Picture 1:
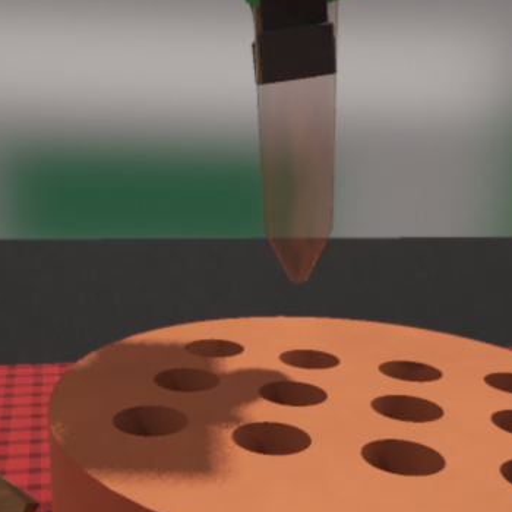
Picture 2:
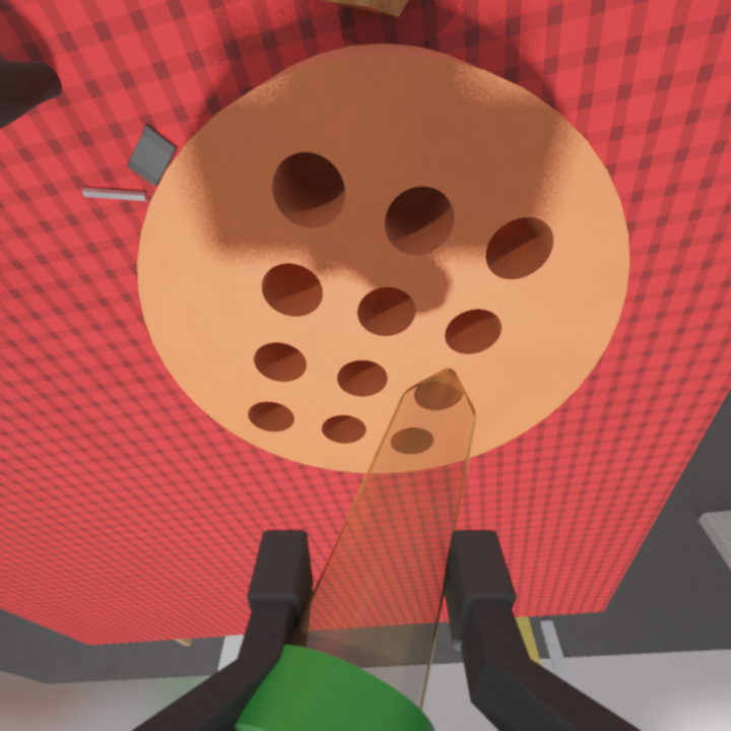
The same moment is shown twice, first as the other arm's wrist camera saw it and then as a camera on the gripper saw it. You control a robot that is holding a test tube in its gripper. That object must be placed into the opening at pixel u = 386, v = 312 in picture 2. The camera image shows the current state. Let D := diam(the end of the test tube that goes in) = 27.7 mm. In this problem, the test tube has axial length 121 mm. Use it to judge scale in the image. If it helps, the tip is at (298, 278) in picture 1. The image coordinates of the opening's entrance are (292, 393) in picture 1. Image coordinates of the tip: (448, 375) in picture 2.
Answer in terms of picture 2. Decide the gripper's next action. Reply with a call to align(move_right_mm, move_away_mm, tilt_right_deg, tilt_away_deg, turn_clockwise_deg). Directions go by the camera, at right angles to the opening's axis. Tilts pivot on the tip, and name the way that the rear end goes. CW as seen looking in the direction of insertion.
align(-22.7, -6.2, 18, 11, 0)
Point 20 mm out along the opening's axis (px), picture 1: (296, 346)
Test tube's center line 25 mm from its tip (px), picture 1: (297, 225)
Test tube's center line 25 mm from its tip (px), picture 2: (436, 413)
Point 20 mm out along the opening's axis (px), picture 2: (388, 338)
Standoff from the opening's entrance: 43 mm
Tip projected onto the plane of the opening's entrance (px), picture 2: (434, 315)
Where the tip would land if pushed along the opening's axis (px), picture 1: (291, 373)
